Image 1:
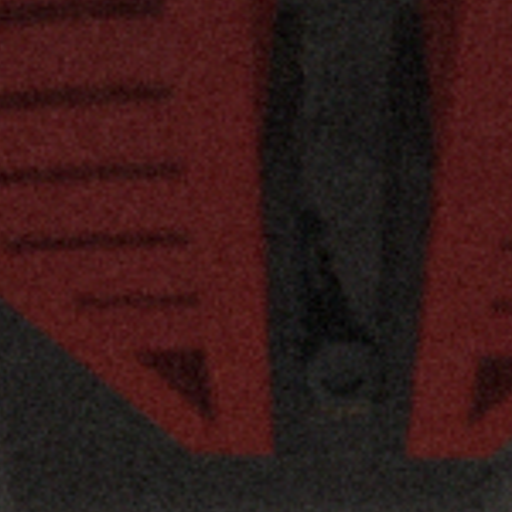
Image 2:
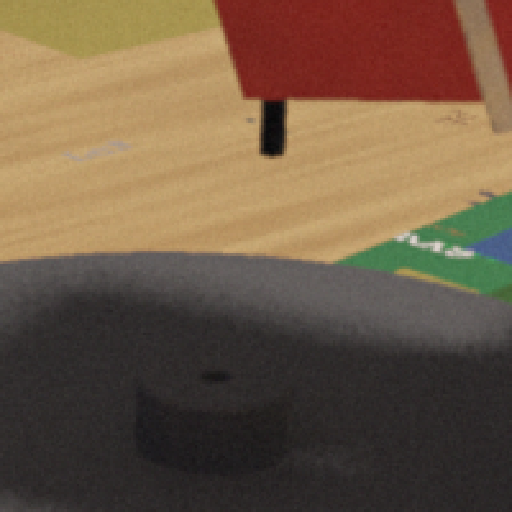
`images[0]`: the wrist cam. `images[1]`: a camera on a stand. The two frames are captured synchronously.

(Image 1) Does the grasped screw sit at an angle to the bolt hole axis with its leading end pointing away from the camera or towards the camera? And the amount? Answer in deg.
away, 1 deg
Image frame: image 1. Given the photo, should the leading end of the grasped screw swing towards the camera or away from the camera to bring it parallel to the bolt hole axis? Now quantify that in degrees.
towards, 1 deg
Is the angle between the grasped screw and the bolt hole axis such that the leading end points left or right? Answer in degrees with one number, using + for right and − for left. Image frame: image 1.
-3
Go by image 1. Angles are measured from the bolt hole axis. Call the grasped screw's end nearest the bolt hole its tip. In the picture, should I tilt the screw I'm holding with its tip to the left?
No
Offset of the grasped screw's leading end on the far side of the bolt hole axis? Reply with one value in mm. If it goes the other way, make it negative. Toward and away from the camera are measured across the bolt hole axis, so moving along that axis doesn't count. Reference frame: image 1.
-5
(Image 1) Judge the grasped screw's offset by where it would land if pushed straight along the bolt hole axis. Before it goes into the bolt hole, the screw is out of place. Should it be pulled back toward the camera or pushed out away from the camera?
Pushed out
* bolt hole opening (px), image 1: (307, 226)
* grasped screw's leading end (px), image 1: (313, 263)
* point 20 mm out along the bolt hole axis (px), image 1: (312, 303)
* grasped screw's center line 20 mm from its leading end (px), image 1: (342, 375)
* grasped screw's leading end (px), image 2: (271, 153)
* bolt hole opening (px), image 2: (215, 377)
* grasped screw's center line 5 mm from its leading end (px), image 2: (273, 108)
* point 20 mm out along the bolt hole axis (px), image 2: (221, 203)
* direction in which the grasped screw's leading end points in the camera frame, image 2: [0.03, 0.86, 0.50]
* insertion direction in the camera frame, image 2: [0.02, 0.89, 0.46]
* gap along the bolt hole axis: 26 mm
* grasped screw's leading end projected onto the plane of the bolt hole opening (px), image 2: (261, 386)
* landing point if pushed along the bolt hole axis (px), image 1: (306, 170)
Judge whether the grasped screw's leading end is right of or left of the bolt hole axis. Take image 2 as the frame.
right
